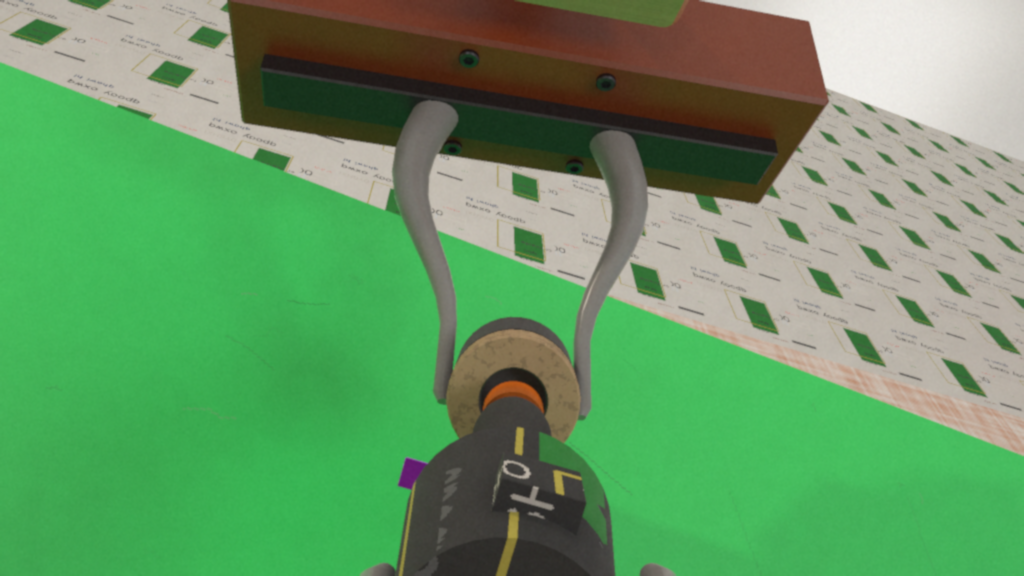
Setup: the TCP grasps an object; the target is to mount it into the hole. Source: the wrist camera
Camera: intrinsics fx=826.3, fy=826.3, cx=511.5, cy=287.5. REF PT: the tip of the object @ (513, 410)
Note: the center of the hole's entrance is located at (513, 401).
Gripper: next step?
It's lined up and straight, so guide it straight in.
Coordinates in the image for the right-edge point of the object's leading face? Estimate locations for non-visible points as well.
(541, 410)
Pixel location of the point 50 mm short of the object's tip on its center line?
(508, 518)
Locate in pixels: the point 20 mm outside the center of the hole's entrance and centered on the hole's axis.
(512, 432)
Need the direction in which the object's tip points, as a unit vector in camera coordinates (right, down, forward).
[0.01, -0.12, 0.99]
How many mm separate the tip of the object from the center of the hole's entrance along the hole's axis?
Hard to tell when looking along the axis: about 0 to 16 mm. A look from the side would settle it.
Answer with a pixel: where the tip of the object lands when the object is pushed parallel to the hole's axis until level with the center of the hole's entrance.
(513, 403)
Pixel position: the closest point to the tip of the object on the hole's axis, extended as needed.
(513, 408)
